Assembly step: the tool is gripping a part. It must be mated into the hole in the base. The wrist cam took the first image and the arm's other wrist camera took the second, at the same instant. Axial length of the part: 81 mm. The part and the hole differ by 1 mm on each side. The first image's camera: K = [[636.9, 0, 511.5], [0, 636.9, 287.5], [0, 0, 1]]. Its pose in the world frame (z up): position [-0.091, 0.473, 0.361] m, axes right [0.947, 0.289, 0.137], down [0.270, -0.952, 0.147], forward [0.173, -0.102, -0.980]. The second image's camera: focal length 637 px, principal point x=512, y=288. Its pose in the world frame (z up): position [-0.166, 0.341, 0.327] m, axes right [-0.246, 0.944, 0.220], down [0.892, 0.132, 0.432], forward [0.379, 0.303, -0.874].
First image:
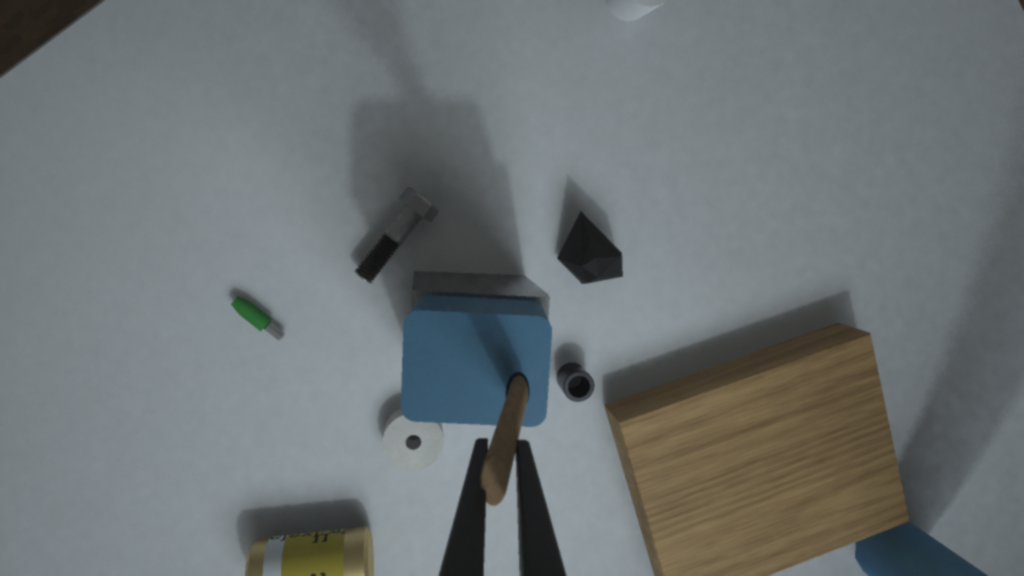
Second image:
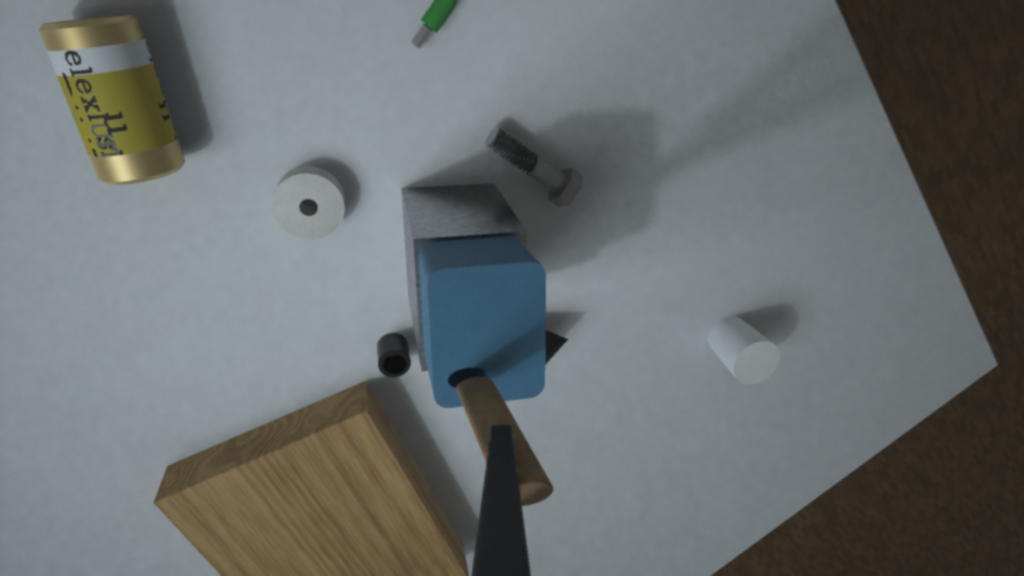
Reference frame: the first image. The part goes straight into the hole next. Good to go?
No. Tilt the part's tail end 7° to the right, pivoting on its tip. Shift the part 1 mm away from the viewer. Then guide it straight in.
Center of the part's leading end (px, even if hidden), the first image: x=518, y=393
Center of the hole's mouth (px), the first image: x=517, y=392
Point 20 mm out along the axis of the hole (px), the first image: x=519, y=408
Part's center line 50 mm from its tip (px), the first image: x=505, y=439
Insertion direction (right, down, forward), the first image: [-0.03, -0.14, 0.99]
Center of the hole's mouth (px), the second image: x=469, y=378
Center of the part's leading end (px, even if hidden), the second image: x=475, y=385
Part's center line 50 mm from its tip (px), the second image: x=502, y=443
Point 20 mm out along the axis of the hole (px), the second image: x=477, y=403
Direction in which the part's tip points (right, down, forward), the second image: [-0.23, -0.22, 0.95]
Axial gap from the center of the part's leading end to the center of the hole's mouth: 6 mm
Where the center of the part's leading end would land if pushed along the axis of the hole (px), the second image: x=472, y=378
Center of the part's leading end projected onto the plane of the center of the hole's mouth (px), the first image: x=518, y=388
